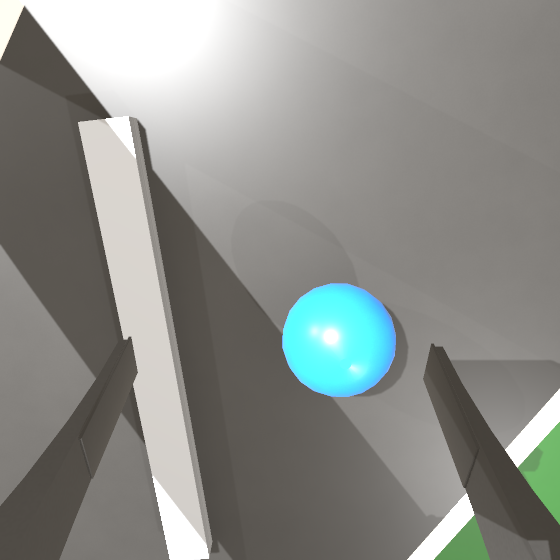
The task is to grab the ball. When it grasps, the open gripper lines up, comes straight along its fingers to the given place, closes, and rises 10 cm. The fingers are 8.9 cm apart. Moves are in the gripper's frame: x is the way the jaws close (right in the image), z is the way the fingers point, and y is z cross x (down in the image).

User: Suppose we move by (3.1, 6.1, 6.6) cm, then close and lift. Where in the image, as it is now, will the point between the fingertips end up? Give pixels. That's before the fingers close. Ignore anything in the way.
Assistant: (343, 368)

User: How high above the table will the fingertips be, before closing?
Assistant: 5.1 cm

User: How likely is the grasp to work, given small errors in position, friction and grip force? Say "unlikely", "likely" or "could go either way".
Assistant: unlikely
